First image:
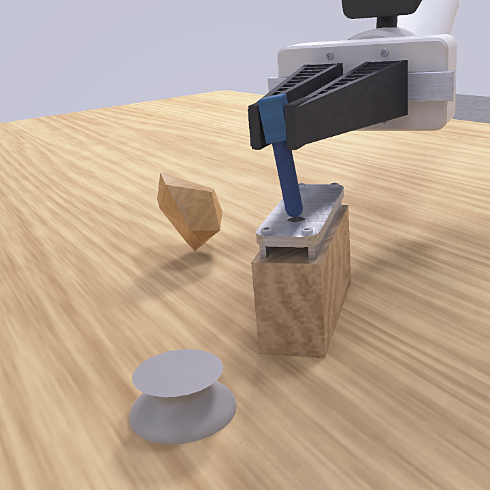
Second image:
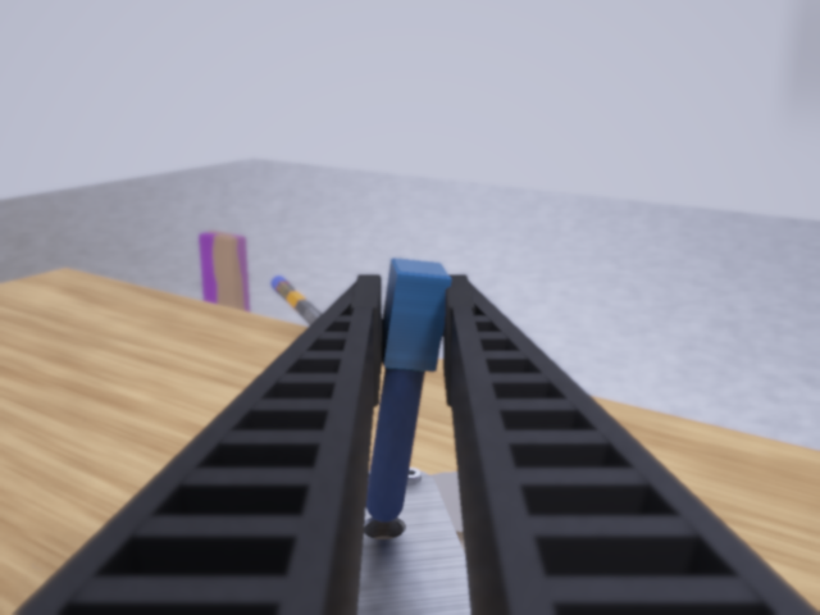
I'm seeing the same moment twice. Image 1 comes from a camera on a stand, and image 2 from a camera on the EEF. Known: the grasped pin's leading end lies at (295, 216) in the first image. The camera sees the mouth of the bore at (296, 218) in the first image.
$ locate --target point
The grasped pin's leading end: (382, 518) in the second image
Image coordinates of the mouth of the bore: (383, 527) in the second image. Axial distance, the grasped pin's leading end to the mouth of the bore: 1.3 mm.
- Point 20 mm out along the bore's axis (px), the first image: (293, 177)
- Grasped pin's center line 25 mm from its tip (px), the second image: (398, 414)
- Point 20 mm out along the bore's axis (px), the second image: (382, 443)
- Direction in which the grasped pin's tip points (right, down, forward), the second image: [-0.14, 0.94, 0.30]
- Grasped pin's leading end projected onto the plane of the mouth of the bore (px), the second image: (382, 524)
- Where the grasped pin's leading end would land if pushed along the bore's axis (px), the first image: (295, 219)
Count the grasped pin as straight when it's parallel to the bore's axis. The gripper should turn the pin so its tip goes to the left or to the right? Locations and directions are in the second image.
So the tip goes to the right.
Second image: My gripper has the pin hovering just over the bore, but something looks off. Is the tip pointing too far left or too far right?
Too far left.
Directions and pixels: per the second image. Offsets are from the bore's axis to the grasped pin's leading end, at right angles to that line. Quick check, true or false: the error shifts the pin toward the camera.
False
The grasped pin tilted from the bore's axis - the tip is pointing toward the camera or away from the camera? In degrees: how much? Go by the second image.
0.3° away
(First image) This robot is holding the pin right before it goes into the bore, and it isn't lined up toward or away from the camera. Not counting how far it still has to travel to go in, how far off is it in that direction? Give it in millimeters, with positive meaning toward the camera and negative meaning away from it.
+1 mm
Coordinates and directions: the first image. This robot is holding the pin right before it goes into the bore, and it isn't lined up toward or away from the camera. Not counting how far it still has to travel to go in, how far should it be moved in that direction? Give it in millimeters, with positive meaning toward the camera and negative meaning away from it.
-1 mm
